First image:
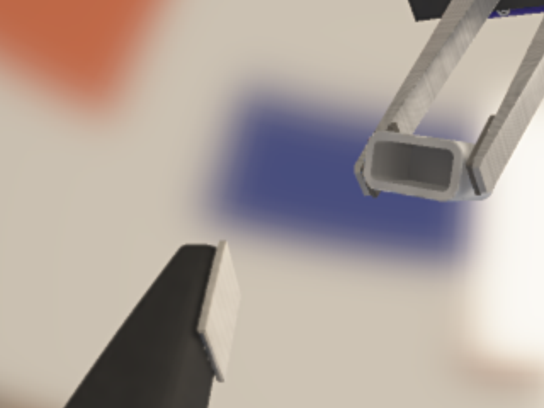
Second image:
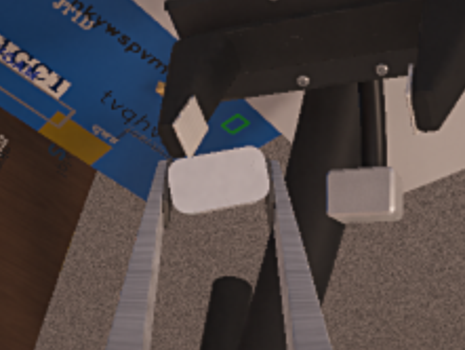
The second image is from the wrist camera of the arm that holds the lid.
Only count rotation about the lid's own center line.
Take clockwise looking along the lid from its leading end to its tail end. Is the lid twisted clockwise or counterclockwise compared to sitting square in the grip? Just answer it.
Clockwise
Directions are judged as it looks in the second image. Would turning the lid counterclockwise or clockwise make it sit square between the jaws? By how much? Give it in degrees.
Clockwise, 10°
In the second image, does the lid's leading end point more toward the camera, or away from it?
Away
